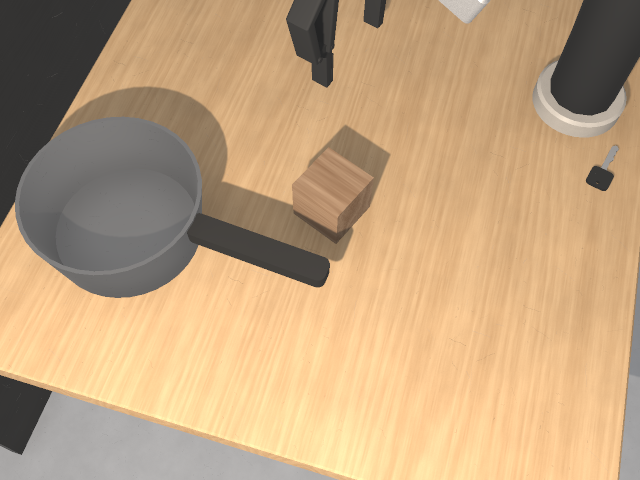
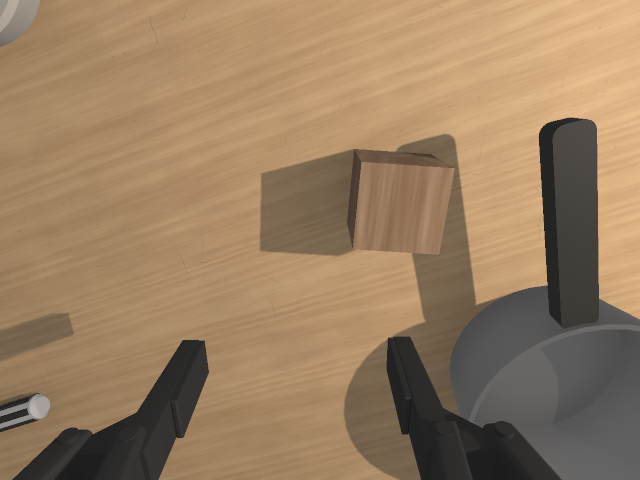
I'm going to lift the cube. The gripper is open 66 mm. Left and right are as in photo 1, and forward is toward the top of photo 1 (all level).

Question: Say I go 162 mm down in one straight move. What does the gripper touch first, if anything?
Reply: The cube
